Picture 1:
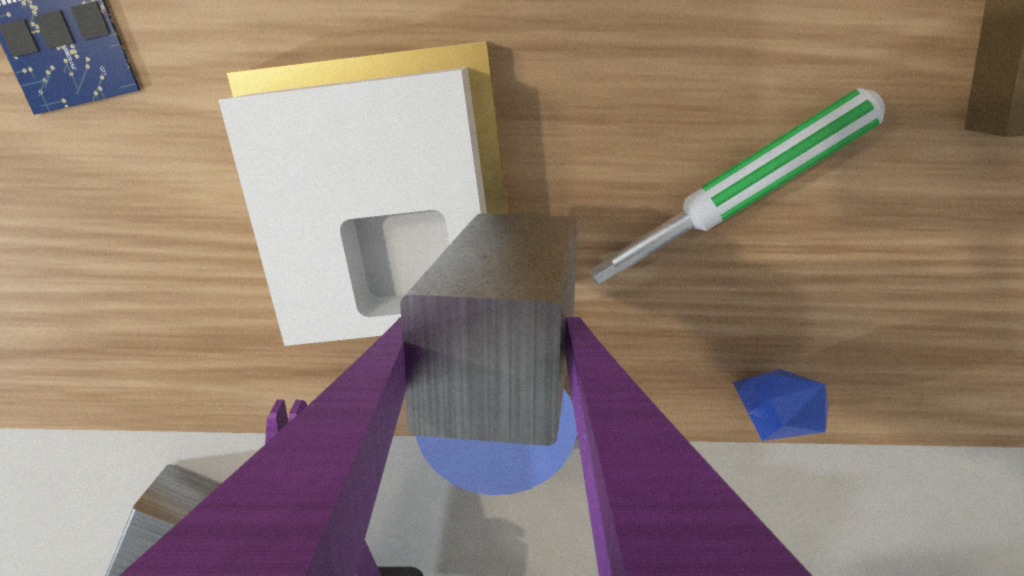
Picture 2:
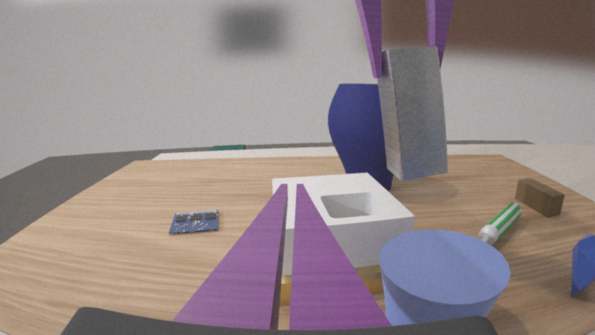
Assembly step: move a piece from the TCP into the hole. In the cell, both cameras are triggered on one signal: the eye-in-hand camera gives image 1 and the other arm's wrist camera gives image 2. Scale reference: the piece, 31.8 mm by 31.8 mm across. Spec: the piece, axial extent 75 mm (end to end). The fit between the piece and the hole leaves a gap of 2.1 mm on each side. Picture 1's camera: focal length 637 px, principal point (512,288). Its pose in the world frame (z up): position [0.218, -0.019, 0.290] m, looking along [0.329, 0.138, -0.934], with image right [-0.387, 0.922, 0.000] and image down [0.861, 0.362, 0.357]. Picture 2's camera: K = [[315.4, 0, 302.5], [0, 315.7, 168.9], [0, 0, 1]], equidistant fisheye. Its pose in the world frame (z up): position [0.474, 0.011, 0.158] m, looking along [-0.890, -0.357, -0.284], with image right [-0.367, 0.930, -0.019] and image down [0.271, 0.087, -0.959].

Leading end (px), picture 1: (524,264)
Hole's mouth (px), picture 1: (399,265)
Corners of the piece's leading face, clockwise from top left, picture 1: (473,213), (577,216), (573,315), (475,310)
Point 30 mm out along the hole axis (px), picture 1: (383,297)
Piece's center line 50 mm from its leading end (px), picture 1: (499,325)
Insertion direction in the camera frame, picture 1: [0.00, -0.36, 0.93]
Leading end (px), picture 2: (416,170)
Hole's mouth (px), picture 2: (353,204)
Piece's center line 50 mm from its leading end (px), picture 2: (409,91)
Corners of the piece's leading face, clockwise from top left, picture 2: (386,167), (429,160), (449,172), (401,181)
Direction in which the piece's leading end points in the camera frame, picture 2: [0.16, 0.96, 0.25]
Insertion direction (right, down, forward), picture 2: [0.02, 0.96, 0.28]
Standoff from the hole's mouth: 18.8 mm
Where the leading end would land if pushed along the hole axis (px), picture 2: (413,197)
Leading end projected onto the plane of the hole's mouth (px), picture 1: (523,247)

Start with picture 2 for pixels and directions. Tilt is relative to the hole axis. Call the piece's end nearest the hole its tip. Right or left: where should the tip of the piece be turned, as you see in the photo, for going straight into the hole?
left

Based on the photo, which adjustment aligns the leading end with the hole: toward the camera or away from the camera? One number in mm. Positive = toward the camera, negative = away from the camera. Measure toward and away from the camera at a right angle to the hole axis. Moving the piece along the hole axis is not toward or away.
18.5

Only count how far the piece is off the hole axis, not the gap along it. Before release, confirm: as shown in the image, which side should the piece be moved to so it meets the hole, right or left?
Left

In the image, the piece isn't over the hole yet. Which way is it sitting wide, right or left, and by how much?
Right, 38.7 mm

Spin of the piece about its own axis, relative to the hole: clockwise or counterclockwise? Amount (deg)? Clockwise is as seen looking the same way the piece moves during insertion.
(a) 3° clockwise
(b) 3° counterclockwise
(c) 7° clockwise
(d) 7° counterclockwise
c

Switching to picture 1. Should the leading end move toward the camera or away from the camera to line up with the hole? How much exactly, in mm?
Away, 16.8 mm

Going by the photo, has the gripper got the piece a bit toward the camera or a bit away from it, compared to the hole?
A bit toward the camera, 16.8 mm.

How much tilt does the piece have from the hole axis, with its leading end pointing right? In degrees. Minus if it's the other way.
8

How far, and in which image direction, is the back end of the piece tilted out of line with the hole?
8° to the left
